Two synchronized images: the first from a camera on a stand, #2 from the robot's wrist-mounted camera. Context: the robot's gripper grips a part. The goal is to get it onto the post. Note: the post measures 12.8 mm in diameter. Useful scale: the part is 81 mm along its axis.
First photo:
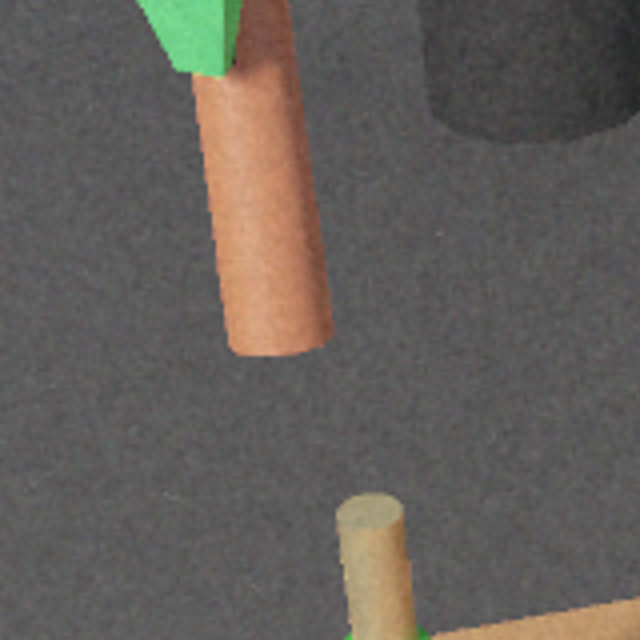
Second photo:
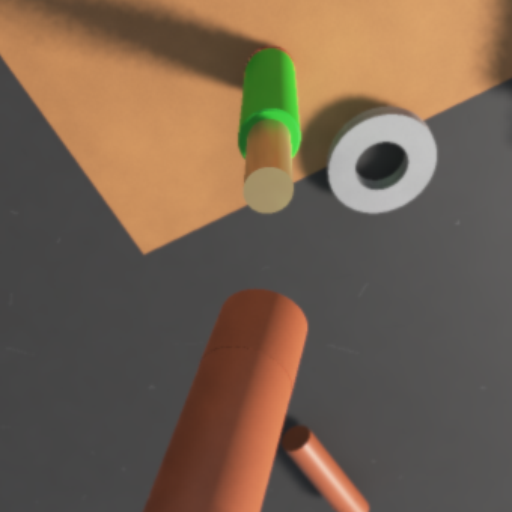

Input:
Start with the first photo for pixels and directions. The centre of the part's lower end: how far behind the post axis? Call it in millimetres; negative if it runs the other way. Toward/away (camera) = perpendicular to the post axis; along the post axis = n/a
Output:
5.6
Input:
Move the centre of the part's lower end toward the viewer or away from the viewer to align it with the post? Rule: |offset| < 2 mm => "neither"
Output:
toward
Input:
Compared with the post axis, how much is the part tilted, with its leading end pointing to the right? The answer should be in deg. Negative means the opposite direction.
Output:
0
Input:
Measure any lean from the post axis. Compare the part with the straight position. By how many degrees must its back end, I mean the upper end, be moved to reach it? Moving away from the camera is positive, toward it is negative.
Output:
-13°
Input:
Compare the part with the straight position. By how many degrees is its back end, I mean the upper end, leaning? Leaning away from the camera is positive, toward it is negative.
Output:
+13°
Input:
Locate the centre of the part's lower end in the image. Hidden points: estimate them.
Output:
[282, 340]
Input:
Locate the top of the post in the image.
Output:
[369, 511]
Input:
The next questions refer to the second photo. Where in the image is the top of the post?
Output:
[268, 190]
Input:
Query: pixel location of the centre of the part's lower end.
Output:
[263, 321]
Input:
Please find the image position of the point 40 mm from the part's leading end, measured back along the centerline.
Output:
[215, 469]
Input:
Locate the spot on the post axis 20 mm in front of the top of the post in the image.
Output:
[267, 230]
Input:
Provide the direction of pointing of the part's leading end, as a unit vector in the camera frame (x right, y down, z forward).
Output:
[0.32, -0.71, 0.62]
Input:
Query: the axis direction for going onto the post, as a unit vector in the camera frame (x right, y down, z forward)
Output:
[0.13, -0.67, 0.73]
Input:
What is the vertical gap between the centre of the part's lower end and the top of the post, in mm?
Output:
37.0 mm
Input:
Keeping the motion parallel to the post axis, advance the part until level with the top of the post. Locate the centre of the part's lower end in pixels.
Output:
[264, 236]
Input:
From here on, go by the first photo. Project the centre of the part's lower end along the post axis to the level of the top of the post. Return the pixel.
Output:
[305, 504]
